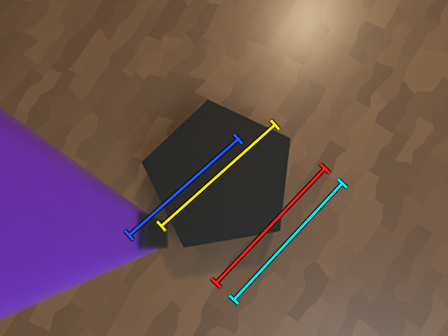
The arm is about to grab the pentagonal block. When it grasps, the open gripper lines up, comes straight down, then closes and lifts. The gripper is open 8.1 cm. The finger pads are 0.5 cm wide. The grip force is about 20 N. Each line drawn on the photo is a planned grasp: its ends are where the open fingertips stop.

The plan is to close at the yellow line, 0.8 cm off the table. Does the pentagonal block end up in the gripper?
Yes
